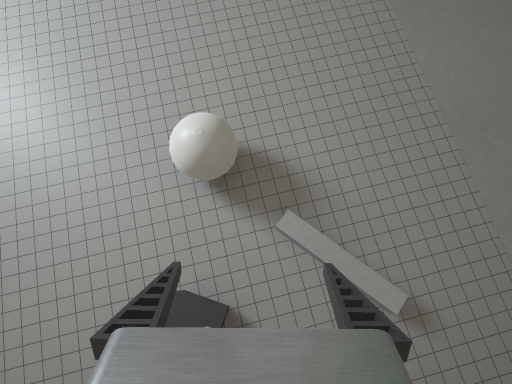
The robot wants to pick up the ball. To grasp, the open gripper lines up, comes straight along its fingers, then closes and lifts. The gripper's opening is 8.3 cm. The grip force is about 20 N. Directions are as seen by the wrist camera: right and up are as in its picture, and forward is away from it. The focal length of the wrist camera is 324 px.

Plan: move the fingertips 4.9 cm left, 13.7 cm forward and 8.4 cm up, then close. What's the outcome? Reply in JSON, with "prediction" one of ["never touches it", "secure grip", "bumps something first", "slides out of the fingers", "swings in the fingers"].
{"prediction": "secure grip"}

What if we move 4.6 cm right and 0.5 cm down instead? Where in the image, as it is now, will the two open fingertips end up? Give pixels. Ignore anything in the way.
(259, 274) and (401, 276)

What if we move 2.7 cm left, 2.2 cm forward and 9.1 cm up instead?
(148, 119) and (275, 120)

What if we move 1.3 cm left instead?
(159, 266) and (301, 268)

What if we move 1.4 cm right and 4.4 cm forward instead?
(214, 252) and (329, 253)

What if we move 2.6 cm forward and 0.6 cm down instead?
(190, 267) and (315, 268)

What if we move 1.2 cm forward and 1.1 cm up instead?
(185, 244) and (319, 246)

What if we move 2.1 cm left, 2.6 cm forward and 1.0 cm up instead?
(157, 243) and (283, 244)

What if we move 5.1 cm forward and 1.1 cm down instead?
(197, 266) and (309, 267)
